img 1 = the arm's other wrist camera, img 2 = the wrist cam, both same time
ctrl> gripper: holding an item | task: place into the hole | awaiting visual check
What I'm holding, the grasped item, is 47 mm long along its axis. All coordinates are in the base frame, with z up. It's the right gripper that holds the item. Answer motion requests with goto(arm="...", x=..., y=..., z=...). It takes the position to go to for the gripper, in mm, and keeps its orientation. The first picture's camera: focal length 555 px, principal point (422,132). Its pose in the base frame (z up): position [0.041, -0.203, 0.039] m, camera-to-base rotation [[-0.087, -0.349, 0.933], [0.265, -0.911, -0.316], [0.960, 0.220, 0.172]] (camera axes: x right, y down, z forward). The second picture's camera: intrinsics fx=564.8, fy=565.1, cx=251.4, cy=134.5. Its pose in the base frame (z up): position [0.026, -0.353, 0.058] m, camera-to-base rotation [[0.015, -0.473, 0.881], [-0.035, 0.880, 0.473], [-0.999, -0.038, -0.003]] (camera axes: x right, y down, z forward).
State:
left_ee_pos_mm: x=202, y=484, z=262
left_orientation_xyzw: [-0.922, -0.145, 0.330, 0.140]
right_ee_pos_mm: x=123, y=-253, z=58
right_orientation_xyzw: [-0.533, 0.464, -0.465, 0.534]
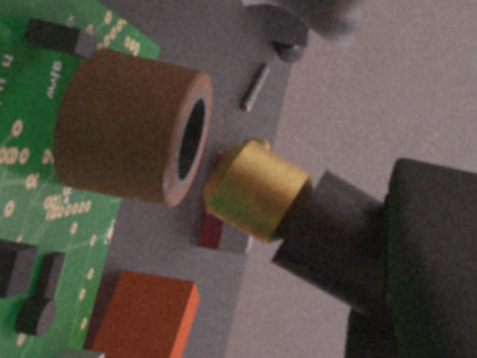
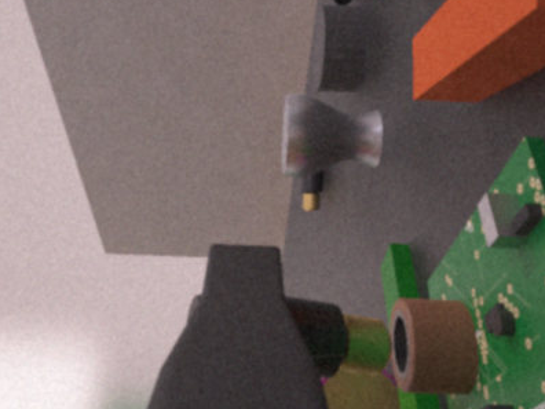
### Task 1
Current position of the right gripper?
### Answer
x=123, y=-253, z=58

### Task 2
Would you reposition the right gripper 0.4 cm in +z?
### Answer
goto(arm="right", x=123, y=-253, z=62)
